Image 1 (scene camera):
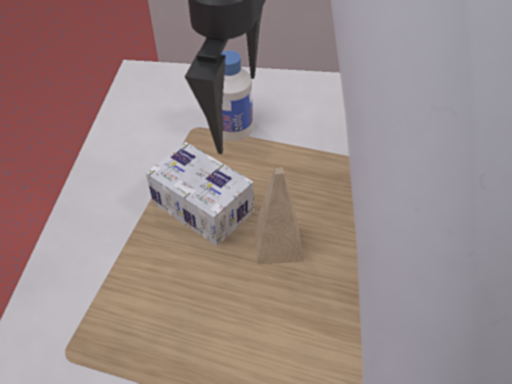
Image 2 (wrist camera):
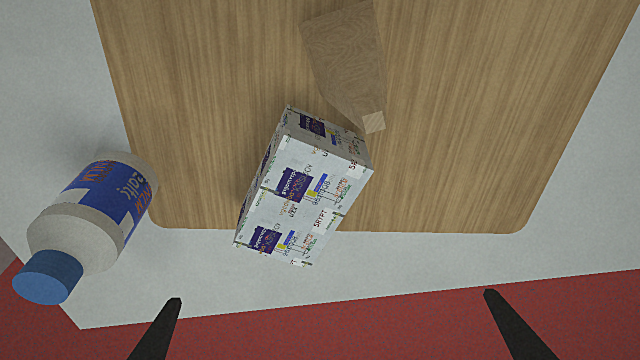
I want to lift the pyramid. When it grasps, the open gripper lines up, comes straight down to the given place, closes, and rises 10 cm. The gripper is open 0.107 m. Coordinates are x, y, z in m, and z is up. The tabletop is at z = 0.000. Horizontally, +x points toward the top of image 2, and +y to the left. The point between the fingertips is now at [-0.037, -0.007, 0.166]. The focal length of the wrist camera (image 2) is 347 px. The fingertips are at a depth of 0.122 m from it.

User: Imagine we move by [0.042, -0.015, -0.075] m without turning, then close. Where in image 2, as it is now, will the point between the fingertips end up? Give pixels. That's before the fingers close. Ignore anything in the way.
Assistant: [356, 101]

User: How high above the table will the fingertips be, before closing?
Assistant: 0.091 m

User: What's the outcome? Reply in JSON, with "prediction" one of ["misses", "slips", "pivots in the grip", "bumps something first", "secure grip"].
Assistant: {"prediction": "secure grip"}
